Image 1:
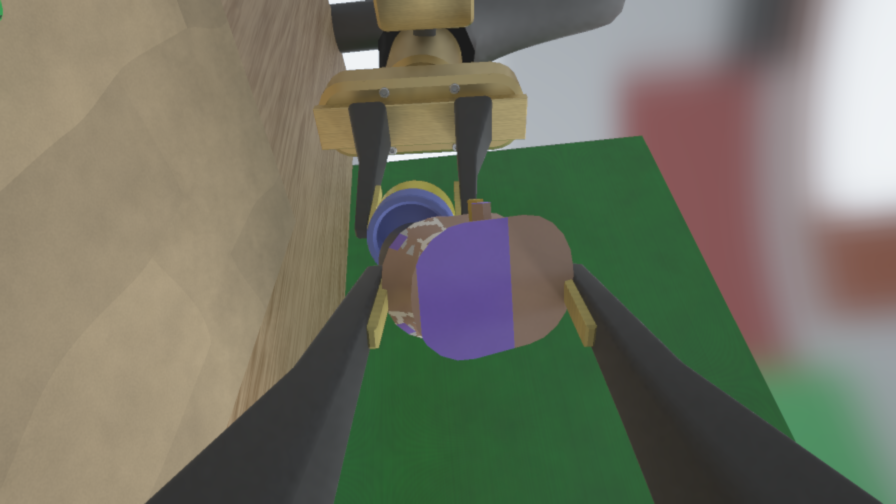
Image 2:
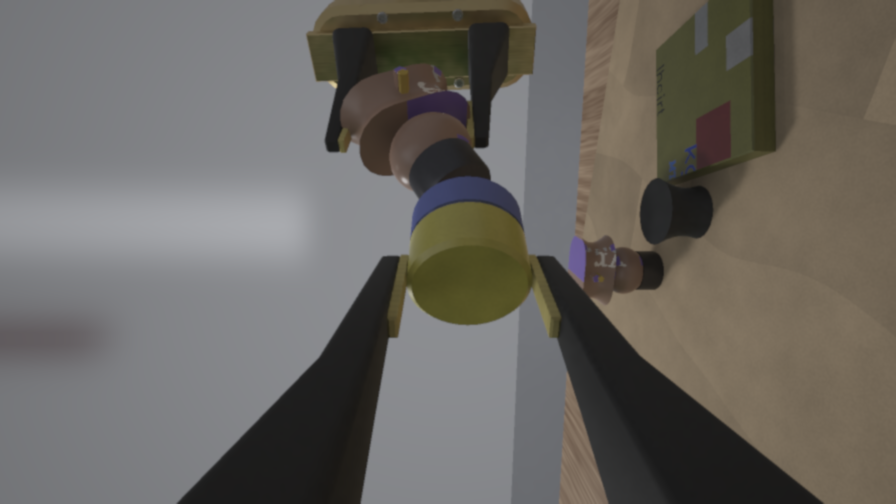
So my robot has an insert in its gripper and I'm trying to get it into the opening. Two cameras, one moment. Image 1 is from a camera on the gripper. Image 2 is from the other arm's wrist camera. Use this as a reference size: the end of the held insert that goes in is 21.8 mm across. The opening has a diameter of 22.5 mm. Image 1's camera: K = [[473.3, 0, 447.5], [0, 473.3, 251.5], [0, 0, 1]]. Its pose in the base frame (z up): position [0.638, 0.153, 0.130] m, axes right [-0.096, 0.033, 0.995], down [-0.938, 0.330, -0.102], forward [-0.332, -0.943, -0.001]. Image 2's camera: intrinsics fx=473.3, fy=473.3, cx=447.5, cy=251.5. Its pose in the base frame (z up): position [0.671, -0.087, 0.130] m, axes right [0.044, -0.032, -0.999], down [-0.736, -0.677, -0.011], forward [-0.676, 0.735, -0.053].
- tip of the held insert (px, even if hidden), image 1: [413, 259]
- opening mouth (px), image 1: [411, 239]
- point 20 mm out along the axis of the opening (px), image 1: [406, 261]
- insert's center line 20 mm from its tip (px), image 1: [444, 269]
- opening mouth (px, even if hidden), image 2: [466, 221]
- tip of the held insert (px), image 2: [460, 193]
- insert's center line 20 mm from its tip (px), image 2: [429, 151]
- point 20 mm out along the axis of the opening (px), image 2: [464, 178]
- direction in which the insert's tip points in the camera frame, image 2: [0.47, 0.71, -0.52]
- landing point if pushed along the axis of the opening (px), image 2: [461, 225]
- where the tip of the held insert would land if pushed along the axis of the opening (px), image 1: [416, 243]

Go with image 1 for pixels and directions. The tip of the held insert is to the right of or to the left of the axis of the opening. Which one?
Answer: right

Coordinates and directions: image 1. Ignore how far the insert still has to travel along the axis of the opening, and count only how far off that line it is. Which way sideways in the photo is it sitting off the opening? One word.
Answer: right

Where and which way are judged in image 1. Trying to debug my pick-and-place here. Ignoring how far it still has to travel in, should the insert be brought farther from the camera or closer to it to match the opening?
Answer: Closer

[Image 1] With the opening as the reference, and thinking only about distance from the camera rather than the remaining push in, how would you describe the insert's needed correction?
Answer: Closer to the camera

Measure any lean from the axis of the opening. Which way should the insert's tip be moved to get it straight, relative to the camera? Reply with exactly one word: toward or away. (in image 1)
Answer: toward

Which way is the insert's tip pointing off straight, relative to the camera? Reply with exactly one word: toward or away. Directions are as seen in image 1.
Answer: away

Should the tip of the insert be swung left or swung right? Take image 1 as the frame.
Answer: It should be swung right.

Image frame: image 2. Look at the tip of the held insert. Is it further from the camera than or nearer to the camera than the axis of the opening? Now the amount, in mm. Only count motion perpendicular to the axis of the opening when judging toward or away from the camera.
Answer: further, 1 mm
